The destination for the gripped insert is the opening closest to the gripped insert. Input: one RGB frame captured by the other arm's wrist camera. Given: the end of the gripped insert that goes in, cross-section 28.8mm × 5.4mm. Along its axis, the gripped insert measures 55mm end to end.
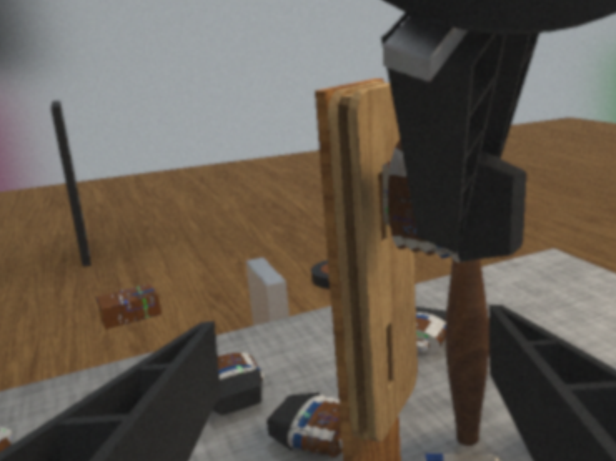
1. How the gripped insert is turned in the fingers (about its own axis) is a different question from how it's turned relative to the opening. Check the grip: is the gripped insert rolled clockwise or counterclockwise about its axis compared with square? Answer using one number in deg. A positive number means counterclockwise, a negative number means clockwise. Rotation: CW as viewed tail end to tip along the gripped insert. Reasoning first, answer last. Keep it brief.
Across its tip, its midline runs from (385, 163) to (386, 219)
Square in the fingers, that would run from (377, 170) to (393, 212)
So it's rolled about 28° clockwise
Answer: -28
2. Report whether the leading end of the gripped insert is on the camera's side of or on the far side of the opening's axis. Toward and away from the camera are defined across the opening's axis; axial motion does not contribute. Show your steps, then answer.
Tip at (385, 191), opening at (382, 207)
Gap along the axis ≈ 3.8 mm
Pushed straight in, it lands at (377, 191)
Its miss has a component of 6.8 px towards the camera
Scale that way ≈ 0.94 px/mm
Offset = 6.8 / 0.94 = 7.2 mm
Answer: camera's side
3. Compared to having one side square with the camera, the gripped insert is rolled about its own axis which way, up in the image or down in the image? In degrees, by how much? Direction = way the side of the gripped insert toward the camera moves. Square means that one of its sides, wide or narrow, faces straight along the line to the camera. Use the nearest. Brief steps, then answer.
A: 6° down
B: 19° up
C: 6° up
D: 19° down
Across its tip, its midline runs from (385, 163) to (386, 219)
Square to the camera, that would run from (390, 163) to (381, 220)
So it's rolled about 19° down in the image
Answer: D
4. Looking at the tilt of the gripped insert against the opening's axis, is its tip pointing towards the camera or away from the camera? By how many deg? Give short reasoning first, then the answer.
If it were straight, the gripped insert would be seen about 68° from end-on
It's seen about 58° from end-on
Its tail end leans 68 - 58 = 10° towards the camera, so its tip points away from the camera
Answer: 10° away
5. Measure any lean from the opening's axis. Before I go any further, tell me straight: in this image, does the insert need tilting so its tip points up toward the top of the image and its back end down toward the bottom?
No
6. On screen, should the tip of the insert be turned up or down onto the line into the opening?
down
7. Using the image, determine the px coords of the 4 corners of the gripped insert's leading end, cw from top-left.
(382, 165), (388, 162), (389, 217), (383, 220)
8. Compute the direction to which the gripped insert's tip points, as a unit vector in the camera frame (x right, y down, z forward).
[-0.85, -0.15, 0.51]
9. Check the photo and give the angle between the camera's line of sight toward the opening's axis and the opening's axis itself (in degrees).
68
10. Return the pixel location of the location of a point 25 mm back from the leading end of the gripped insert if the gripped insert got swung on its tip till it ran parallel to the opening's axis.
(446, 195)
